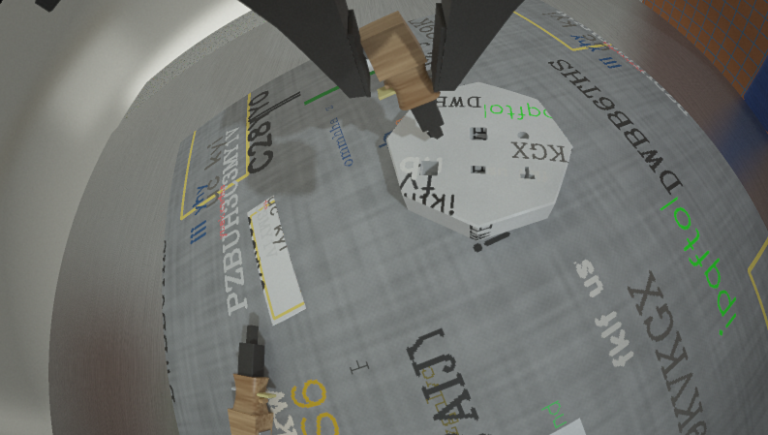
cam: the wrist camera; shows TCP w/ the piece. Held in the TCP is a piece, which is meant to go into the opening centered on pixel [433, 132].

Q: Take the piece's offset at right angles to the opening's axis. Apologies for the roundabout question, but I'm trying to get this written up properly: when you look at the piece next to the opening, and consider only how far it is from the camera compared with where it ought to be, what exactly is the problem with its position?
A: It's too close to the camera
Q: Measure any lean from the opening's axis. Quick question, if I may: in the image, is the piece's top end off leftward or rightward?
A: It is off 11.4° leftward.
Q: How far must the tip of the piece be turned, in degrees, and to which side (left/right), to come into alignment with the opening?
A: 11.4 degrees, left
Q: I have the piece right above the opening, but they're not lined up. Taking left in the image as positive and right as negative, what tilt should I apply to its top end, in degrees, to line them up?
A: -11.4°
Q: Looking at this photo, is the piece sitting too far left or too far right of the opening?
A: It's sitting too far right.
